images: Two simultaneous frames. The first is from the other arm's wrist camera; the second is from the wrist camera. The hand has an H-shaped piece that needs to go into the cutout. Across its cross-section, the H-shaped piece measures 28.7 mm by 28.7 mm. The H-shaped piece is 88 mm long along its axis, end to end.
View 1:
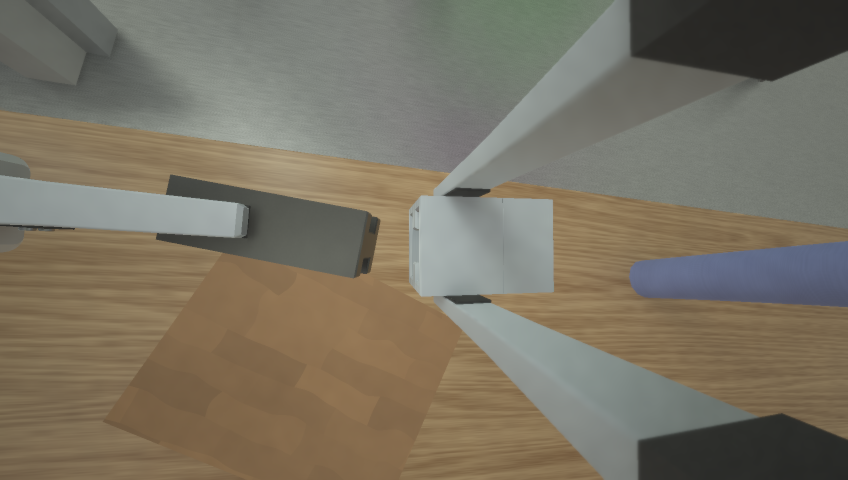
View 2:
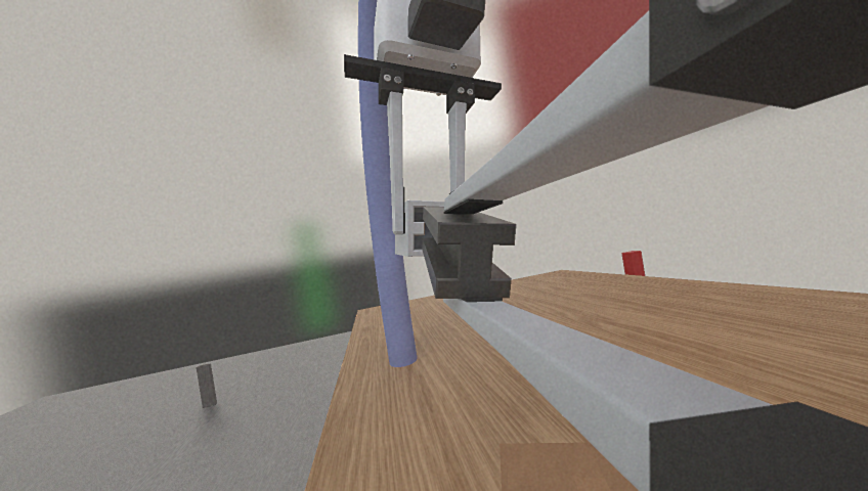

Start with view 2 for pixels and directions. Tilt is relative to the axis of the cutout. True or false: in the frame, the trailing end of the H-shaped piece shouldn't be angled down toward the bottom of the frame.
True
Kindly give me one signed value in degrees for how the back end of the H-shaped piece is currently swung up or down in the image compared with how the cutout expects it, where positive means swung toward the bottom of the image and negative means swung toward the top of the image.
+9.0°
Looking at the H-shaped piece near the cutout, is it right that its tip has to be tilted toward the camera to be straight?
Yes
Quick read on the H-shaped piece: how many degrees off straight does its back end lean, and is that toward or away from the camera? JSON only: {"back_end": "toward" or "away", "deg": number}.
{"back_end": "toward", "deg": 12.9}
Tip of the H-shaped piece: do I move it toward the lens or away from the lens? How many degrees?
Toward the lens, 12.9°
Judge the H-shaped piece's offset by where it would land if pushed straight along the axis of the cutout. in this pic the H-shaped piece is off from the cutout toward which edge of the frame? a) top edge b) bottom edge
b
